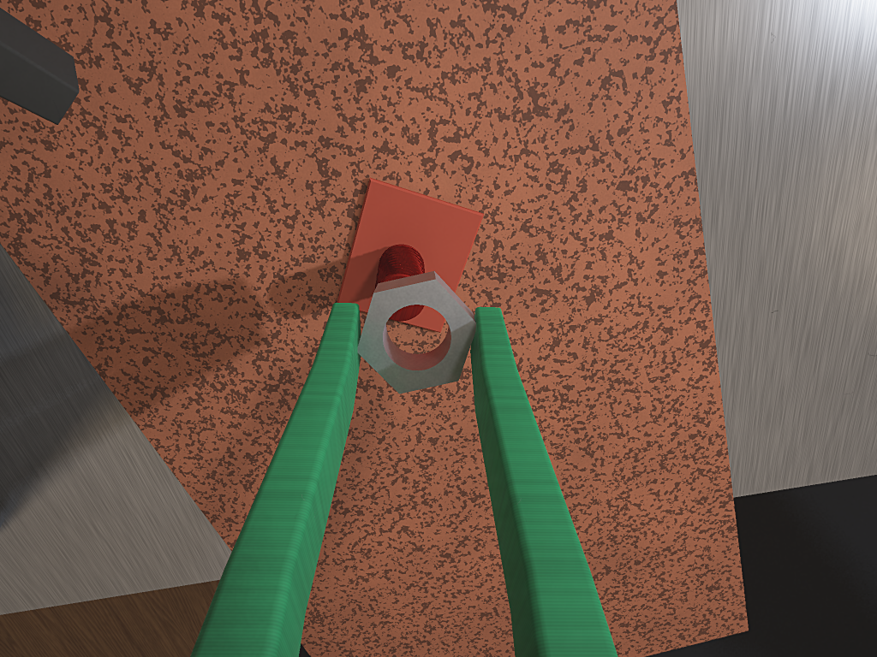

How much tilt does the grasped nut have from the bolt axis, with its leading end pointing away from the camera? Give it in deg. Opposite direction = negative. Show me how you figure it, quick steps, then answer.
If it were straight, the grasped nut would be seen about 26° from end-on
It's seen about 14° from end-on
Its back end leans 26 - 14 = 12° closer to the camera, so its leading end points farther from the camera
Final answer: 12
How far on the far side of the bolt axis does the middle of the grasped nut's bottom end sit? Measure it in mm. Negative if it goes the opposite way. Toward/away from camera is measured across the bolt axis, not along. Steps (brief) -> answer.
Leading end at (417, 324), bolt at (400, 298)
Gap along the axis ≈ 26.4 mm
Pushed straight on, it lands at (416, 293)
Its miss has a component of 5.7 px closer to the camera
Scale that way ≈ 2.47 px/mm
Offset = 5.7 / 2.47 = 2.3 mm
Final answer: -2.3
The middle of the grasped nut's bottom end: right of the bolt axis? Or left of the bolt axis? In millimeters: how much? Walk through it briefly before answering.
Leading end at (417, 324), bolt at (400, 298)
Gap along the axis ≈ 26.4 mm
Pushed straight on, it lands at (416, 293)
Its miss has a component of 16.1 px right
Scale that way ≈ 2.69 px/mm
Offset = 16.1 / 2.69 = 6.0 mm
Final answer: 6.0 mm right
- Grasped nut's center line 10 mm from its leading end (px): (417, 332)
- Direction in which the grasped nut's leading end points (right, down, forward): [-0.03, -0.25, 0.97]
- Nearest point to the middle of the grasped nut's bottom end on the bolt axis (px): (399, 330)
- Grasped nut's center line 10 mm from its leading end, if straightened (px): (417, 338)
